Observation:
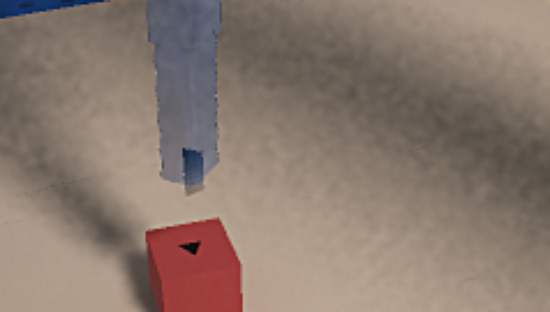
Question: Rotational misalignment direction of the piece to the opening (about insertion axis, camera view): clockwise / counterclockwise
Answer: clockwise

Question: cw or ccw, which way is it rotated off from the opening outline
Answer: cw

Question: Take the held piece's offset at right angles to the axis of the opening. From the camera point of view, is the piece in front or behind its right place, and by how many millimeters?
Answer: In front, 3 mm

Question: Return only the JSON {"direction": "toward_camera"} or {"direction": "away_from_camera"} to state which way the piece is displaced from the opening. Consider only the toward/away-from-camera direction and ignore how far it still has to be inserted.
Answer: {"direction": "toward_camera"}
